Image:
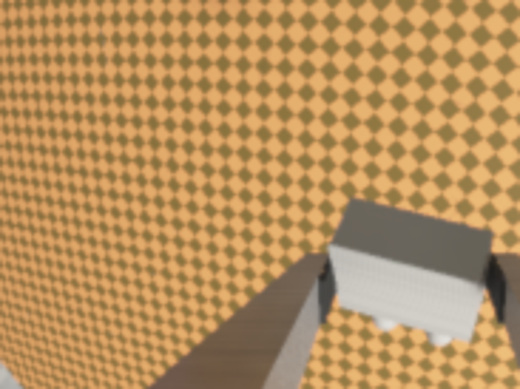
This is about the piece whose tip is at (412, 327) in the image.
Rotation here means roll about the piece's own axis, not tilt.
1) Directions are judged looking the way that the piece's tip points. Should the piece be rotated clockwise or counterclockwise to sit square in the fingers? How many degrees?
18° counterclockwise
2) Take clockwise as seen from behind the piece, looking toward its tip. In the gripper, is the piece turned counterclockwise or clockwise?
clockwise
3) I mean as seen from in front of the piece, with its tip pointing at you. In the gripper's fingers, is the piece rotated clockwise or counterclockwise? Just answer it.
counterclockwise
